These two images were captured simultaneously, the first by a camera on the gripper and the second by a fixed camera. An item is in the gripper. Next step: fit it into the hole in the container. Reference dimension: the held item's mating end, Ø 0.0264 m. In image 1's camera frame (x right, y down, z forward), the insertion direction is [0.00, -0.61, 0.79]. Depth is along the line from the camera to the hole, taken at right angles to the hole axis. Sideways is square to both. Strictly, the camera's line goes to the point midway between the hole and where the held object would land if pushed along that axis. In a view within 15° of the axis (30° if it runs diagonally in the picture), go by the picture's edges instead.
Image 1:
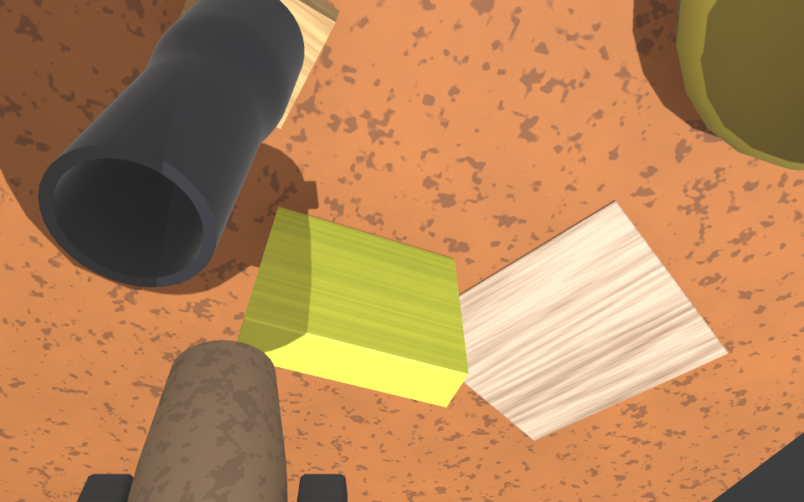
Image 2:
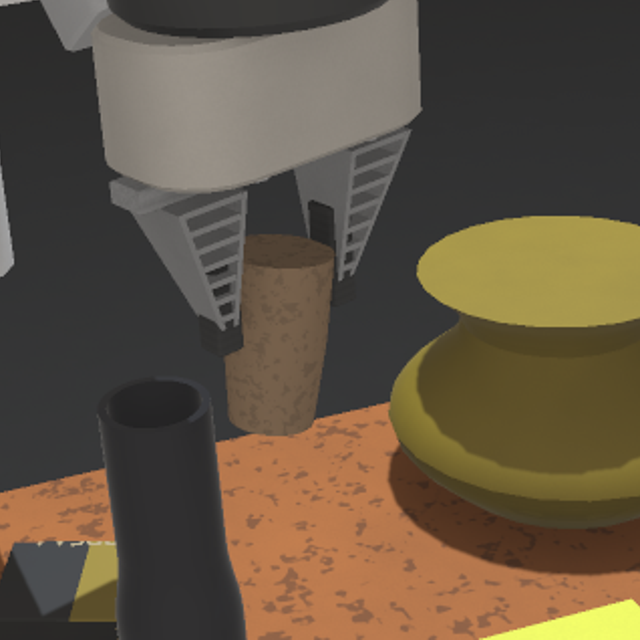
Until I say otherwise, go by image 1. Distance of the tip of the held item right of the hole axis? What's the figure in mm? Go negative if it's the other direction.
28.2
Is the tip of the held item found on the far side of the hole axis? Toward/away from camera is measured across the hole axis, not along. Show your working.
Image 1: leading end at [223, 375], hole at [129, 222]
Image 2: leading end at [271, 418], hole at [153, 403]
Let g be the gap along the axis, d the offset away from image 1's camera, and s the offset to the right in image 1
s ≈ 28.2 mm
In image 1 it looks 18.8 mm out along the axis: 0.67 g + 0.73 d - 0.13 s = 18.8
In image 2 it looks -7.2 mm out along the axis: 0.88 g - 0.48 d + 0.03 s = -7.2
Solving: g = 5.1 mm, d = 26.1 mm
Answer: Yes
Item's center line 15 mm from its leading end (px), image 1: [217, 435]
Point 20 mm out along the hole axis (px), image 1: [82, 294]
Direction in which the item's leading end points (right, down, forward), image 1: [-0.16, -0.60, 0.78]
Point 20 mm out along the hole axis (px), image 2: [145, 338]
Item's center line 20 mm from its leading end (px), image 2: [274, 345]
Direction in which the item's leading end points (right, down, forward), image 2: [-0.01, 0.97, 0.24]
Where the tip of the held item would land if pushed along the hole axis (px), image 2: [272, 435]
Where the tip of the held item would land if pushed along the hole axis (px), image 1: [229, 357]
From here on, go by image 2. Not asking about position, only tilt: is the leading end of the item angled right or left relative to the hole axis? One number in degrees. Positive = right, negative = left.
-8
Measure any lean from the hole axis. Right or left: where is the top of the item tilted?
right
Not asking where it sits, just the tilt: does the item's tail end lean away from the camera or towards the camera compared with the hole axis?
Away
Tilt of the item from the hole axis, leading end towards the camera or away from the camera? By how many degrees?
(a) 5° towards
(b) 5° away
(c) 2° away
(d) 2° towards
a
